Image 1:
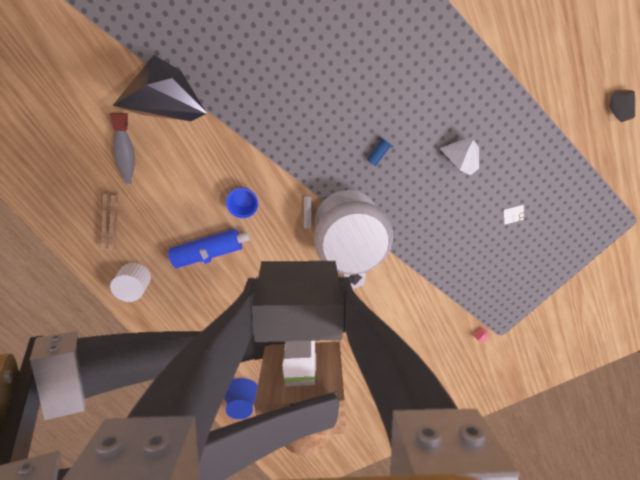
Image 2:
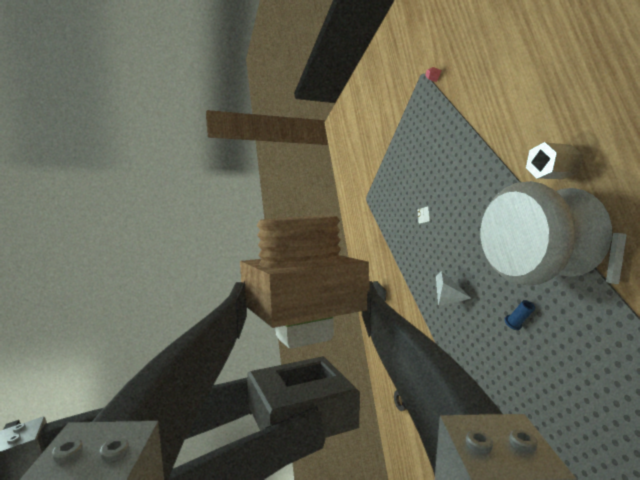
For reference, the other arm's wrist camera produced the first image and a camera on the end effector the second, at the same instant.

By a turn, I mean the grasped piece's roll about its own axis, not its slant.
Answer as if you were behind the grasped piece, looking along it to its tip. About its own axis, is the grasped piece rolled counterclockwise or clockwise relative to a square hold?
Counterclockwise
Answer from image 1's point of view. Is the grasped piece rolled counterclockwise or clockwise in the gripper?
Clockwise
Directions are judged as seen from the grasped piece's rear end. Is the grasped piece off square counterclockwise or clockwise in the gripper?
Counterclockwise
